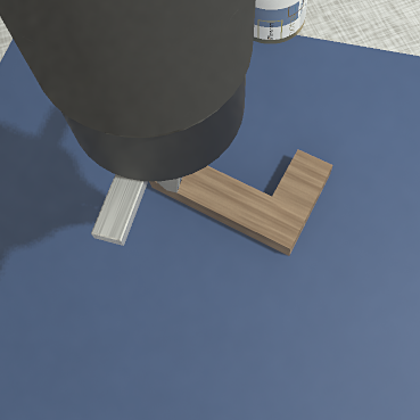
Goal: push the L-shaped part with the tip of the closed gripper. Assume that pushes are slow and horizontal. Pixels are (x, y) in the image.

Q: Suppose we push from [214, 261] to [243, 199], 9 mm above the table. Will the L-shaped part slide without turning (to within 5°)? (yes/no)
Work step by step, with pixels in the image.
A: In the image, it goes mostly up.
The center of mass is at [247, 196].
The push's line passes through the center of mass.
Pushing up, through the center of mass, slides it with almost no turn.
Answer: yes
